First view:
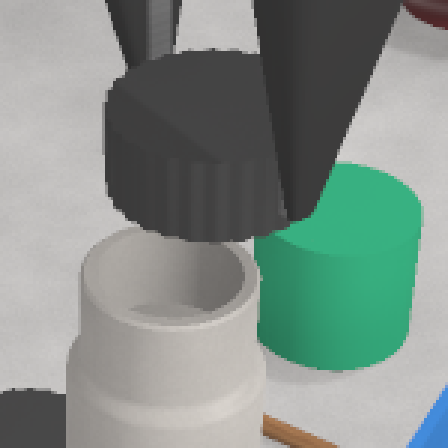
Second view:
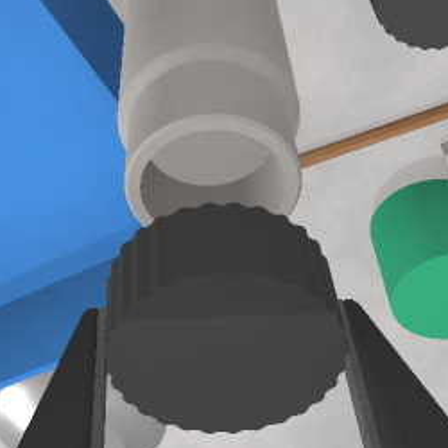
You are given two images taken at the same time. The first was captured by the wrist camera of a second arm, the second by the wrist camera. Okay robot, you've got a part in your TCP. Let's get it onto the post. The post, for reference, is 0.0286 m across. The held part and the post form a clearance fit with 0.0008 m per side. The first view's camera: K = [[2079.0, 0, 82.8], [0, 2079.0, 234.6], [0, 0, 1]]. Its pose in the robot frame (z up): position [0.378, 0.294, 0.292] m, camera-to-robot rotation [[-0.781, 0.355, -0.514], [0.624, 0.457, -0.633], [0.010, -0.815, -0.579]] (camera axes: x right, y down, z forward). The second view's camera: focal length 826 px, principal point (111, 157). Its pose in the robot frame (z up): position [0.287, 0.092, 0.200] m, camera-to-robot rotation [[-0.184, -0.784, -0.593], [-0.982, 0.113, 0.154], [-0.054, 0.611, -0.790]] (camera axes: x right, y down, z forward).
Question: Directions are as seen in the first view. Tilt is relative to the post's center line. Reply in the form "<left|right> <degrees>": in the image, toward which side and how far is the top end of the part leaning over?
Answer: left 2

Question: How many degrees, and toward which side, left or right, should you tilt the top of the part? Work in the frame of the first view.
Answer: 2 degrees, right

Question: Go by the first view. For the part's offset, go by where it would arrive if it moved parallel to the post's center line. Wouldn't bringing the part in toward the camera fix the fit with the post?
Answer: Yes
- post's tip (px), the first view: (170, 272)
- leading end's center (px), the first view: (213, 181)
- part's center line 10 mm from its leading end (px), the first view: (213, 126)
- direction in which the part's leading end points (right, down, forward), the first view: [0.02, 0.82, 0.57]
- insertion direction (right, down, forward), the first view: [-0.01, 0.82, 0.58]
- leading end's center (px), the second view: (217, 287)
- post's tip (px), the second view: (212, 188)
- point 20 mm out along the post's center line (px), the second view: (218, 278)
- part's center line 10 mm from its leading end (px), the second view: (222, 337)
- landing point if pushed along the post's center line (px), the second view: (213, 223)
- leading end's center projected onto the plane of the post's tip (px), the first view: (208, 257)
